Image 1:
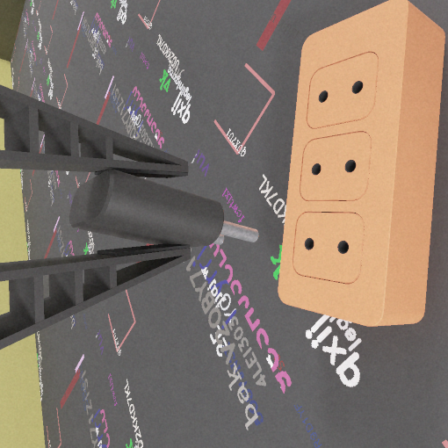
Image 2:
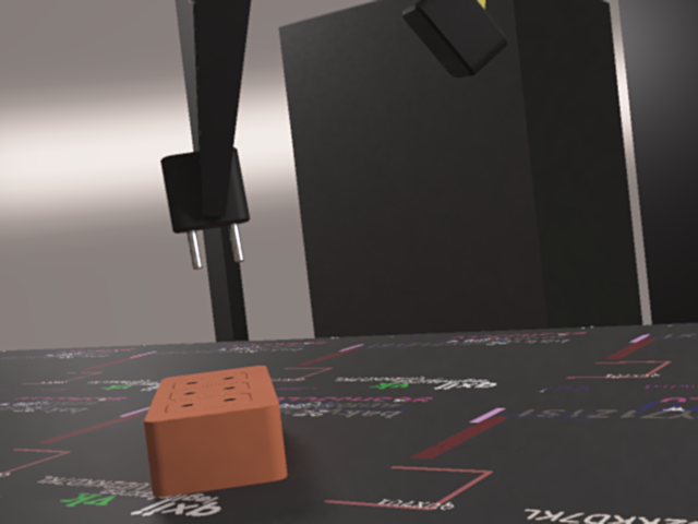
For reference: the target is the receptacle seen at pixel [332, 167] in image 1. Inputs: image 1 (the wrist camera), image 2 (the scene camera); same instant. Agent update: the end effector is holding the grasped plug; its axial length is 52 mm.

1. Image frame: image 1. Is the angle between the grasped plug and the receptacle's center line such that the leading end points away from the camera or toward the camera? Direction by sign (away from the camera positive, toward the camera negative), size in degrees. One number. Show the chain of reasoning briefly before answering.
Leading end at (237, 237)
50 mm back along its center line: (92, 201)
If it were straight, that would be at (92, 220)
The difference has a component of 5.1 px away from the camera
At about 1.34 px/mm, that's 5.1 / 1.34 = 3.8 mm
Its back end leans asin(3.8 / 50) = 4° that way, so its leading end points toward the camera
Final answer: -4

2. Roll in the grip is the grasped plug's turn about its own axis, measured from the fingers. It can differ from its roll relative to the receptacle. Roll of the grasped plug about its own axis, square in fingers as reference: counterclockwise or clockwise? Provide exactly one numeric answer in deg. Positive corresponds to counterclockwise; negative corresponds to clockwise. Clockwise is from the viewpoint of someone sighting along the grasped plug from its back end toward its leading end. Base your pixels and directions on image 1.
+6

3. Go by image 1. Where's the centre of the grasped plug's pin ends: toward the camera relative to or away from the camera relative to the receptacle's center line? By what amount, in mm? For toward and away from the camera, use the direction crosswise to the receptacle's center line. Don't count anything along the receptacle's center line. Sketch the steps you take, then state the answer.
Image 1: leading end at (237, 237), receptacle at (332, 167)
Image 2: leading end at (219, 265), receptacle at (209, 390)
Let g be the gap along the axis, d the offset away from image 1's camera, and s the offset downward in image 1
s ≈ 34.4 mm
In image 1 it looks 22.1 mm out along the axis: 0.65 g + 0.76 d - 0.1 s = 22.1
In image 2 it looks 54.9 mm out along the axis: 0.99 g + 0.03 d - 0.14 s = 54.9
Solving: g = 60.9 mm, d = -18.5 mm
Final answer: Toward, 18.5 mm

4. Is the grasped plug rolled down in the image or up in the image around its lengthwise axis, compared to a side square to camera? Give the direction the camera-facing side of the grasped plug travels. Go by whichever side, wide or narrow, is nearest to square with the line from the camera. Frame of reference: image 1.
Up

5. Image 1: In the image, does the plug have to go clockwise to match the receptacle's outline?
Yes.

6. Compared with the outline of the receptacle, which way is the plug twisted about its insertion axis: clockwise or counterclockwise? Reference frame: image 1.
It's twisted counterclockwise.
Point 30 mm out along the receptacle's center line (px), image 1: (286, 153)
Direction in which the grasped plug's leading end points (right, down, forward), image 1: [0.82, 0.24, 0.53]
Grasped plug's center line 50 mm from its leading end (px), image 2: (199, 156)
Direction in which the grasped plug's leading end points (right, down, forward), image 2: [0.19, 0.98, -0.06]
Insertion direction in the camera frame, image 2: [0.11, 0.99, 0.04]
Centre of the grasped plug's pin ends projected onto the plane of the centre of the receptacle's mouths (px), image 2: (235, 399)
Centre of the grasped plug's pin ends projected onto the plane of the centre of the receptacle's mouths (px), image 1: (347, 250)

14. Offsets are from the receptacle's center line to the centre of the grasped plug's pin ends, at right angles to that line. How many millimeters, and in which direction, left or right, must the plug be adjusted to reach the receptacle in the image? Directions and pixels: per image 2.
11.2 mm, left

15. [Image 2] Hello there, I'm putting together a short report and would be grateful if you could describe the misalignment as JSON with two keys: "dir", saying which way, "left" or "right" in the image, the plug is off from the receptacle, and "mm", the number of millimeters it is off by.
{"dir": "right", "mm": 11.2}
